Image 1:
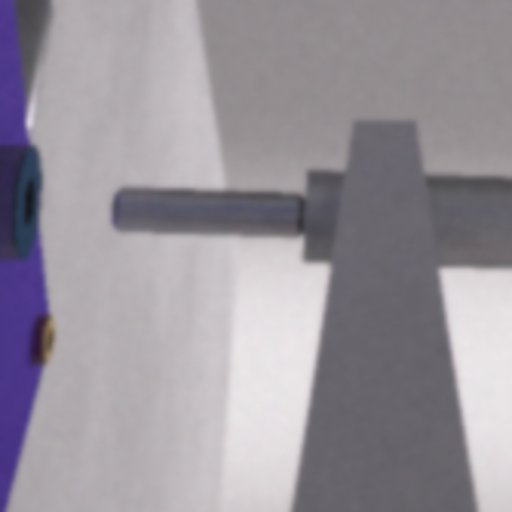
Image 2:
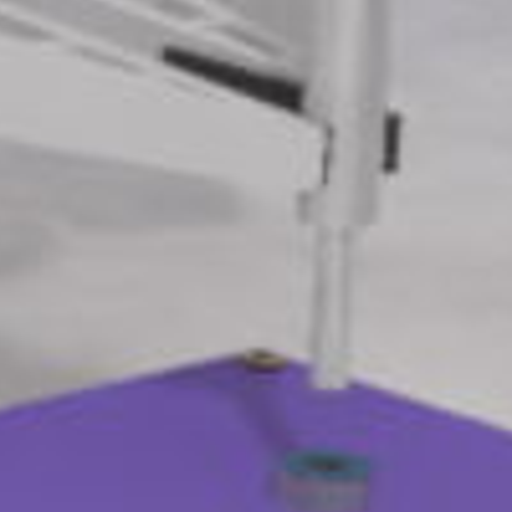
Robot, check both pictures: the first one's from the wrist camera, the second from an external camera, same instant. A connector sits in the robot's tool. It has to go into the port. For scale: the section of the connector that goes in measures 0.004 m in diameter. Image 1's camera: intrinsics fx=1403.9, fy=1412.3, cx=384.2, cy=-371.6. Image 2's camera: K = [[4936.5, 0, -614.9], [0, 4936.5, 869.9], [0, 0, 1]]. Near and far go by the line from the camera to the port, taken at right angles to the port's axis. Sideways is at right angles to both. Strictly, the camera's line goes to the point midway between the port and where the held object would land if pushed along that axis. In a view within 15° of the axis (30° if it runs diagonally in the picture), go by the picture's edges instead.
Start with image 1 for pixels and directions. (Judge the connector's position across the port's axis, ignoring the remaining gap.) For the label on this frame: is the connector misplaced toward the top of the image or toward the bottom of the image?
Bottom
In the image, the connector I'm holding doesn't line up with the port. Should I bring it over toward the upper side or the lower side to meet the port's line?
upper
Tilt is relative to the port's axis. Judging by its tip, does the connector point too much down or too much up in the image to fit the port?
up
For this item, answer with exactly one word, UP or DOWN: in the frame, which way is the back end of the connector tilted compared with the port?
DOWN
